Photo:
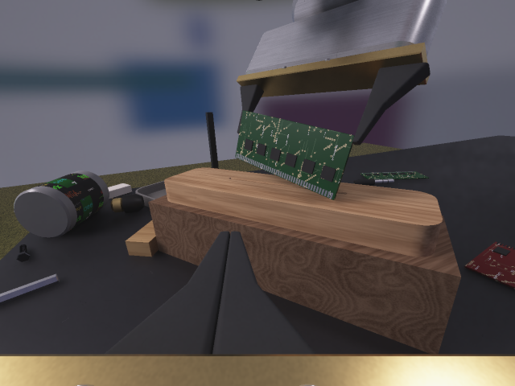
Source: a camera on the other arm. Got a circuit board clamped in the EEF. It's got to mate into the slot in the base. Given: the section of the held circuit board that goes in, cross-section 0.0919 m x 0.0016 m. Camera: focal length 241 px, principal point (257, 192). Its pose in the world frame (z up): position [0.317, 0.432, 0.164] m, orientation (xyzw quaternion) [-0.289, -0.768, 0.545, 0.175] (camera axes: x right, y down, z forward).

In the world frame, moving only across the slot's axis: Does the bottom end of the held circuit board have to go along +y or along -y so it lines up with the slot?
-y
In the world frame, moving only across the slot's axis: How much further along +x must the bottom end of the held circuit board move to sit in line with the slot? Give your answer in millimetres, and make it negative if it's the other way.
-6
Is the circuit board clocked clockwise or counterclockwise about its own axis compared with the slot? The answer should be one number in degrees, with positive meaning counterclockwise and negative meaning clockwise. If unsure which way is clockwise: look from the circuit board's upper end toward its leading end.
-16
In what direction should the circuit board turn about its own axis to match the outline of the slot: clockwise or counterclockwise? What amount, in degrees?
16 deg counterclockwise
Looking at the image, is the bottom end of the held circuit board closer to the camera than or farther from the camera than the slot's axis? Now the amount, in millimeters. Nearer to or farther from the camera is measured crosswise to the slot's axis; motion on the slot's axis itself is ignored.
Hard to tell from this view: somewhere between 10 mm closer and 0 mm. A closer look or another angle would help.
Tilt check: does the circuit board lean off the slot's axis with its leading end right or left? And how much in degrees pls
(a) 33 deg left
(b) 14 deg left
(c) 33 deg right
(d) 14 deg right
b
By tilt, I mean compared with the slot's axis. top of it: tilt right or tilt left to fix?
left
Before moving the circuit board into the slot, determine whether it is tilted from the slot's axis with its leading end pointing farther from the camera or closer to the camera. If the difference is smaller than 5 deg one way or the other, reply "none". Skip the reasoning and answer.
none
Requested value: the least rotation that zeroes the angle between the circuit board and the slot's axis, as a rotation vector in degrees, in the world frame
[8, 11, 0]
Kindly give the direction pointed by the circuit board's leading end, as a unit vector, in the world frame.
[0.19, -0.14, -0.97]
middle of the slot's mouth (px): (280, 184)
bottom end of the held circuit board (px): (276, 175)
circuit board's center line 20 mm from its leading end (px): (282, 147)
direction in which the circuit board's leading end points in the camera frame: [-0.19, 0.93, 0.33]
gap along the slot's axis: 9 mm
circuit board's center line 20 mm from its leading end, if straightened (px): (275, 146)
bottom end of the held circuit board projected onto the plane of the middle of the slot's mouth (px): (276, 187)
